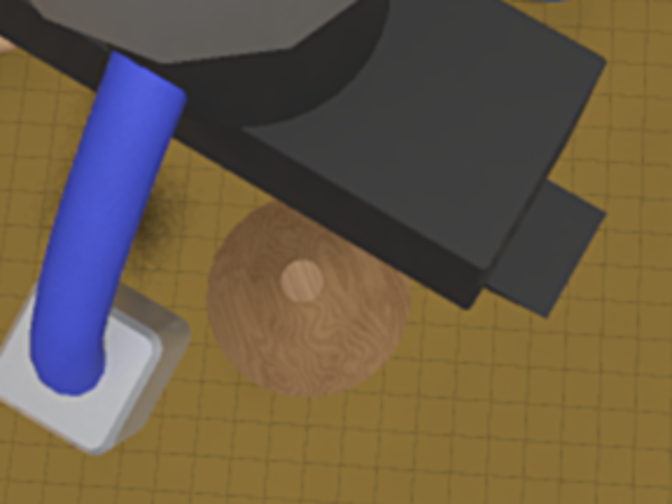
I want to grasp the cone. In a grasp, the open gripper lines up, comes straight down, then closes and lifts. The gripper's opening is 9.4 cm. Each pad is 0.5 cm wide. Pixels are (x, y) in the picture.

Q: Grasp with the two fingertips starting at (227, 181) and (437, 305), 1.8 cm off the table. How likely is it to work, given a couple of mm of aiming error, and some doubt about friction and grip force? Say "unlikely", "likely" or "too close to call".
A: unlikely
